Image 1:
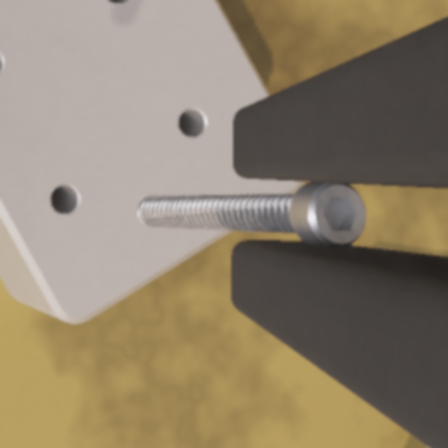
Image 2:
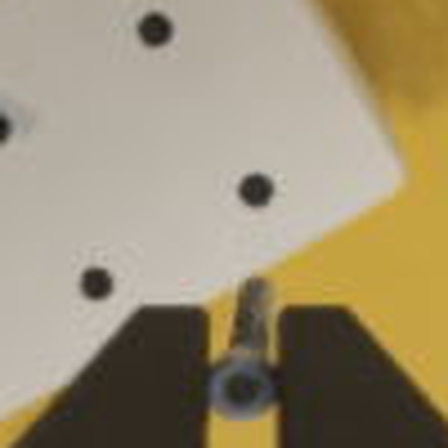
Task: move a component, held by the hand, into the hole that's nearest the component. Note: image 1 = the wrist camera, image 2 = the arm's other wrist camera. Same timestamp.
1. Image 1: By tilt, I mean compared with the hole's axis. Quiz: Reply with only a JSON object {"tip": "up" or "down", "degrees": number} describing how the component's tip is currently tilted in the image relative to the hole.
{"tip": "down", "degrees": 3.2}

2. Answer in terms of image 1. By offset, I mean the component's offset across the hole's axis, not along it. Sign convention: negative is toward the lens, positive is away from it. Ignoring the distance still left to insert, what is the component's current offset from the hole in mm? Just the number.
-1

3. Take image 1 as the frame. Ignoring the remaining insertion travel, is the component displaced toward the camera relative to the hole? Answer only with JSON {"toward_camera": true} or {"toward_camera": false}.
{"toward_camera": true}

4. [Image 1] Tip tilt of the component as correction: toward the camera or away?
As correction, the tip should be tilted 4.8° away from the camera.
